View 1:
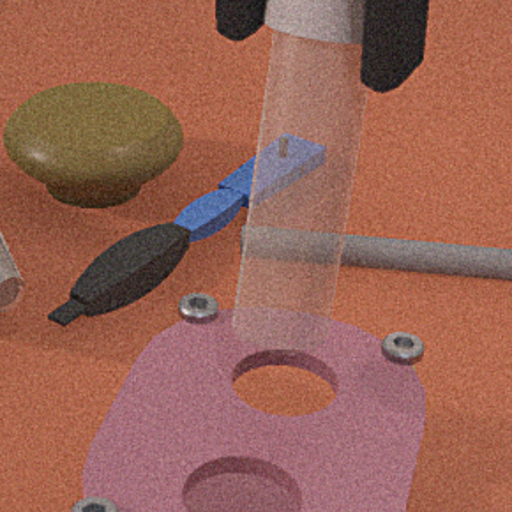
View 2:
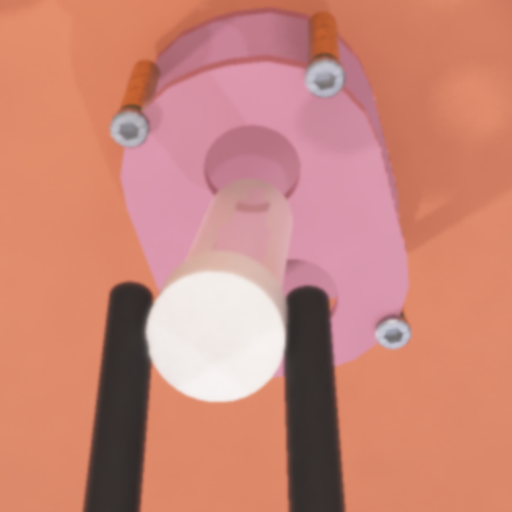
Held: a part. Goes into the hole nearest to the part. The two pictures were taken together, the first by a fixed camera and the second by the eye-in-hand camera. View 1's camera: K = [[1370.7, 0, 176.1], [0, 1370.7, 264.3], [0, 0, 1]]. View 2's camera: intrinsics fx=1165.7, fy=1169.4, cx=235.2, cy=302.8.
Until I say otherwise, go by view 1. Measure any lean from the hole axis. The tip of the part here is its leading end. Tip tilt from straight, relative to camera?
12.8° toward the camera.
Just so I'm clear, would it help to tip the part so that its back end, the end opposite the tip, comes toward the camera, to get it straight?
Yes
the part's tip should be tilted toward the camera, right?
no
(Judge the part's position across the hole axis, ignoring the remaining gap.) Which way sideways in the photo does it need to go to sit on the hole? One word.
right
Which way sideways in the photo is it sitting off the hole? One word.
left
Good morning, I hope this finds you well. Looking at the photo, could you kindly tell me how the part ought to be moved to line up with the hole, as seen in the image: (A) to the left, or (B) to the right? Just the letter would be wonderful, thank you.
B
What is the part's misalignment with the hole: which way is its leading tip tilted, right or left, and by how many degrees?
Left, 3.3 degrees
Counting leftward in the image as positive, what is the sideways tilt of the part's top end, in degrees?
-3.3°
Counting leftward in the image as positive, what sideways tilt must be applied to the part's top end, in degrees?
3.3°
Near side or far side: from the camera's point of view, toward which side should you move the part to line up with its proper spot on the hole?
Far side
